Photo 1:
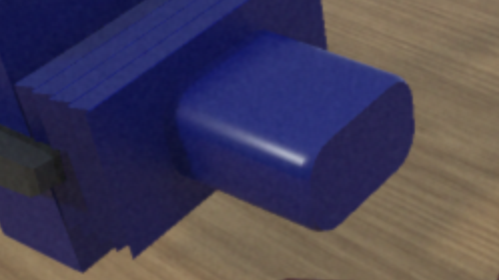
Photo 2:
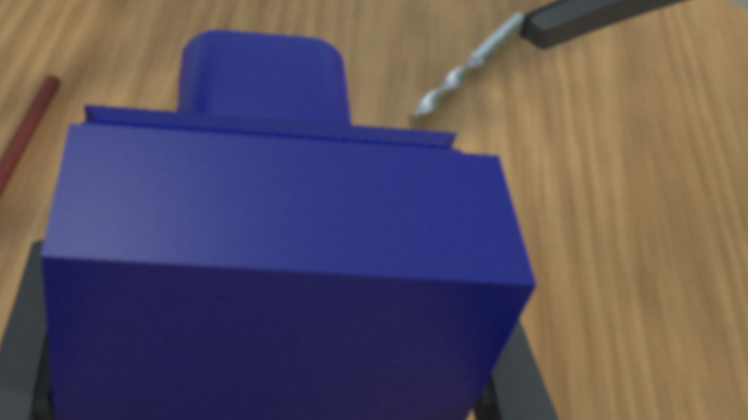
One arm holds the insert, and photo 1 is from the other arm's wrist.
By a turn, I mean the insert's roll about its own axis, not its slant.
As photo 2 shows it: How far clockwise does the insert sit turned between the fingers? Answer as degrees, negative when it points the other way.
7.1
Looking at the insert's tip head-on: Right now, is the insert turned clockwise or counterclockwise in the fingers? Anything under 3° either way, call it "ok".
counterclockwise
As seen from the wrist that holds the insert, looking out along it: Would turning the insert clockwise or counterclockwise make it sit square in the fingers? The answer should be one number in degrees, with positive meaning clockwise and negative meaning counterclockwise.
-7.1
